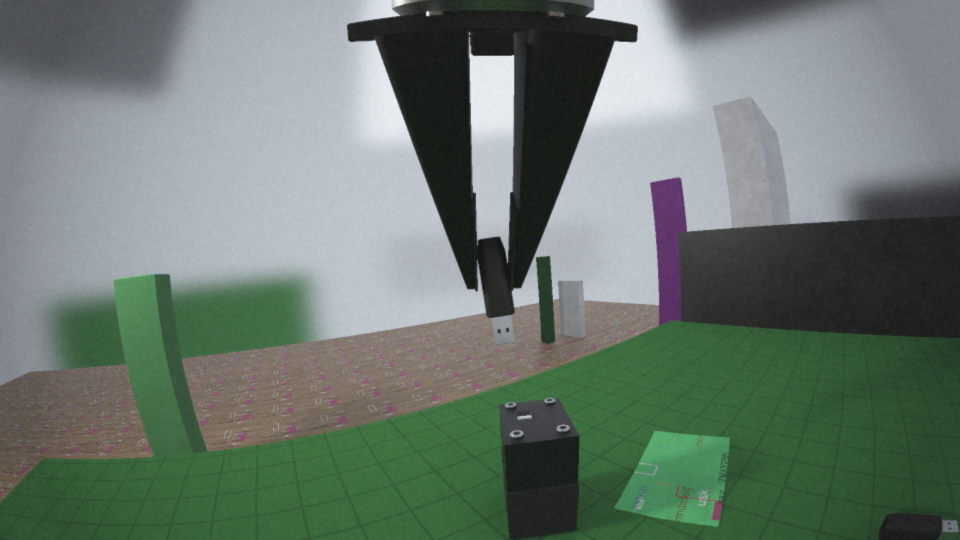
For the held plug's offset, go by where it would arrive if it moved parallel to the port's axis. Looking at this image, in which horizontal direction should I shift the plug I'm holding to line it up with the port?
To the right.
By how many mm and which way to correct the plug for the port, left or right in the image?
6.5 mm right
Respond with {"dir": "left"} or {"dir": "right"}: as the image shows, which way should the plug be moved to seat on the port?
{"dir": "right"}
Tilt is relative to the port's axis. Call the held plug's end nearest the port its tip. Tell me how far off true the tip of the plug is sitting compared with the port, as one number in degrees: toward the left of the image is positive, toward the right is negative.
-4°
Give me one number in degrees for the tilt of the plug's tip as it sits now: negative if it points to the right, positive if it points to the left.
-4°
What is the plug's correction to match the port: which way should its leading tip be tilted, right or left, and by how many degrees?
Left, 4 degrees
